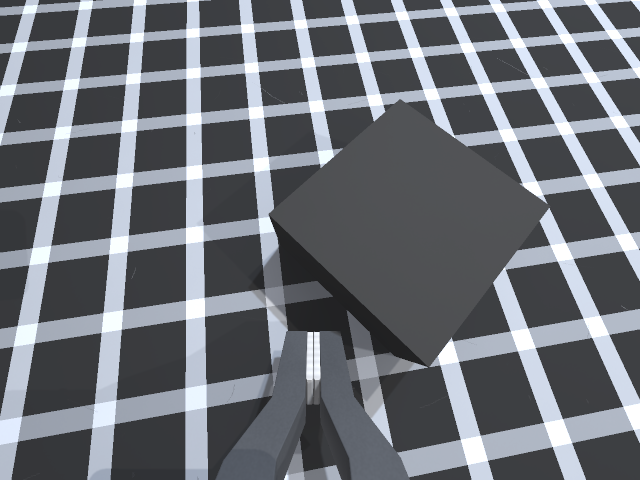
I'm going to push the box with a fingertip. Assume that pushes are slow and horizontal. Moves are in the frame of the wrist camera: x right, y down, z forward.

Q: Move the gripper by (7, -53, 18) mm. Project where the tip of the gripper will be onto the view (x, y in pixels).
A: (328, 221)

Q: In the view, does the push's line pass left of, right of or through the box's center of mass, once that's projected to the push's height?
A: Left of it

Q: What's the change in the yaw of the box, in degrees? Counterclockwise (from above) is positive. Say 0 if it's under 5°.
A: -30

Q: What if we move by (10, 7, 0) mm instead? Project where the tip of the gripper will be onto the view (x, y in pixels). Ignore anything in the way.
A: (336, 360)

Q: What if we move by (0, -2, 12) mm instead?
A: (313, 328)
